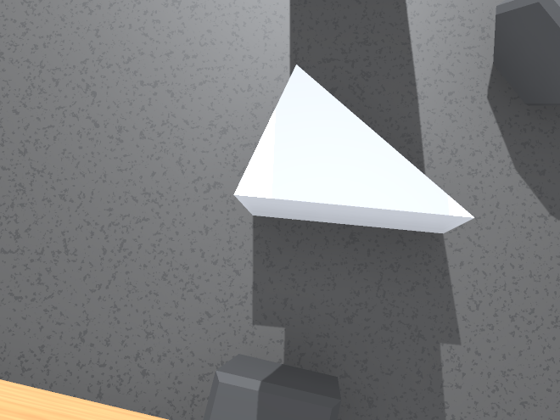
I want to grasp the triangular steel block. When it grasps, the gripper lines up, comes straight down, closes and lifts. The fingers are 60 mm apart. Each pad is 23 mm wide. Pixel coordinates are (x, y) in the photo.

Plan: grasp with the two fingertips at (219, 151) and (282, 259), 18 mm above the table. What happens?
It slips out of the fingers as they lift.
